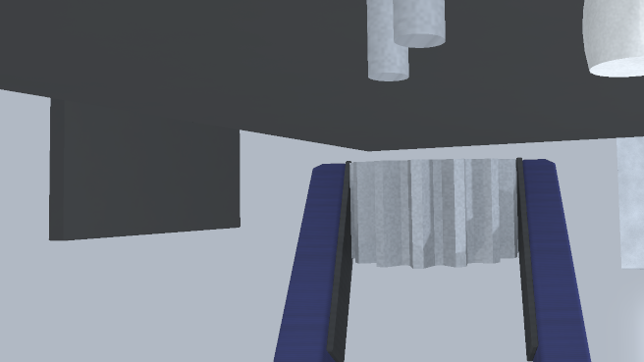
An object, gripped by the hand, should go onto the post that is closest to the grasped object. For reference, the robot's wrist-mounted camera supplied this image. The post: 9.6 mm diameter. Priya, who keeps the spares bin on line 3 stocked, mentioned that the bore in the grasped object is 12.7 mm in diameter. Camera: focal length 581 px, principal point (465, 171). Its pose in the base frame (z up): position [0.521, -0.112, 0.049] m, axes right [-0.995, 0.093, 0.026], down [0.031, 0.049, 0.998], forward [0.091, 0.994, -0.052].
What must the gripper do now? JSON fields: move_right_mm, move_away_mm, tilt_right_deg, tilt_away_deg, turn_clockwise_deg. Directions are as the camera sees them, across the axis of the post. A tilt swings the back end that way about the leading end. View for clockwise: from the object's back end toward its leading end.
{"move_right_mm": -2.1, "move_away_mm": 3.8, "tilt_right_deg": 0, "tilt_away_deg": -3, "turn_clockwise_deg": 0}

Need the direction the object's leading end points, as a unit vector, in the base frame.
[-0.01, -0.05, -1.00]

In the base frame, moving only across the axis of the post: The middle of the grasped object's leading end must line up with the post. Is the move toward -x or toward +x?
+x

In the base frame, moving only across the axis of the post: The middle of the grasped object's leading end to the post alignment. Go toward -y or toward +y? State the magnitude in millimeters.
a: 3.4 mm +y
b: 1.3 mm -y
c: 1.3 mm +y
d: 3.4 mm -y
a

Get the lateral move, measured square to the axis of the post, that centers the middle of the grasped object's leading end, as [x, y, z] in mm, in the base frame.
[2.7, 3.4, 0.0]
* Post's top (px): (419, 41)
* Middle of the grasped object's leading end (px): (434, 161)
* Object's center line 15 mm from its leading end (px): (435, 245)
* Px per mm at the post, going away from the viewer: 1.5
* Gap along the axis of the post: 22.6 mm
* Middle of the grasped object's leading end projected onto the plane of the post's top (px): (431, 35)
